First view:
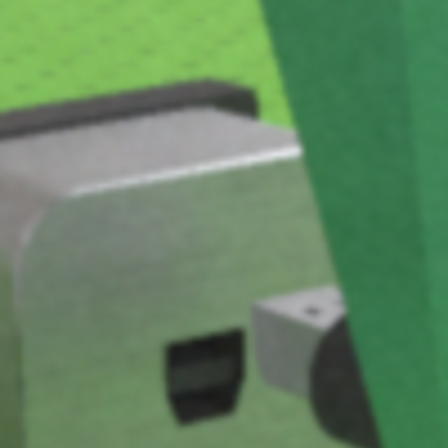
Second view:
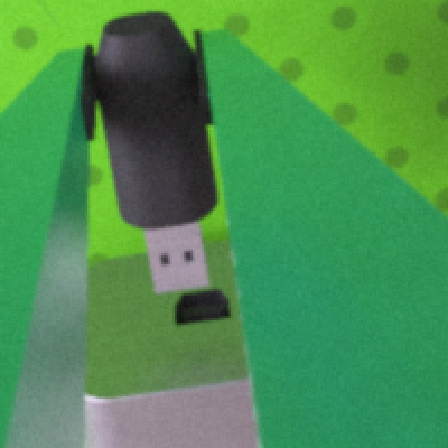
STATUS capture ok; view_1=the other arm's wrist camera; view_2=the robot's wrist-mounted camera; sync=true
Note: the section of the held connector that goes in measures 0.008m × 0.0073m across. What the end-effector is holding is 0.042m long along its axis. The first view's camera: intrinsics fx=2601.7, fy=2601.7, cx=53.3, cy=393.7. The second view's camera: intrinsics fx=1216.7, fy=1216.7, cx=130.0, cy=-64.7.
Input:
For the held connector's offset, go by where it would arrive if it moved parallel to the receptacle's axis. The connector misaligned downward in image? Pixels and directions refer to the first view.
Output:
No

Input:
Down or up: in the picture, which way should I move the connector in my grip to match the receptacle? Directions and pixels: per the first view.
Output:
down
